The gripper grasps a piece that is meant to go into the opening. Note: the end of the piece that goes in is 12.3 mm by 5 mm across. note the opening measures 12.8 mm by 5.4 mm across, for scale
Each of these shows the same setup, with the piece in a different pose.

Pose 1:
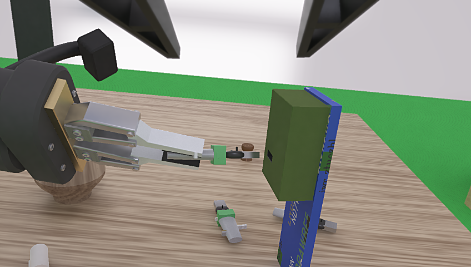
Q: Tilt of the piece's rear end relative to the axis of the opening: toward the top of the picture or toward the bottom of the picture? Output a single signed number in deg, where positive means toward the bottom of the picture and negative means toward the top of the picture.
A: 0

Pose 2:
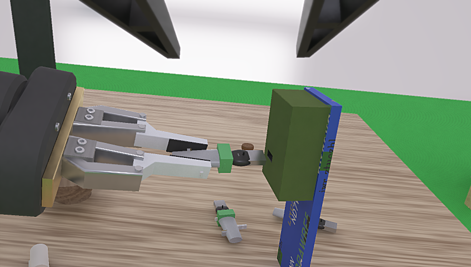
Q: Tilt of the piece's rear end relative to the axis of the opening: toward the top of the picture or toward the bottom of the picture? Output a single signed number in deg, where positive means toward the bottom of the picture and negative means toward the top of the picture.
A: 1

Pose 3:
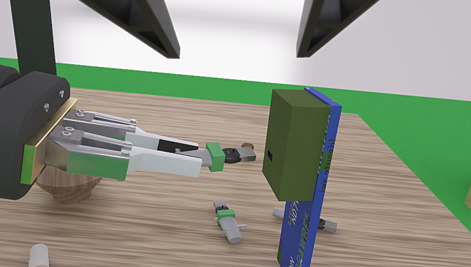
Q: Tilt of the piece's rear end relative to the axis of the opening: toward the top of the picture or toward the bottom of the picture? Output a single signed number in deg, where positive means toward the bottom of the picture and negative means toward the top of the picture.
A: 4
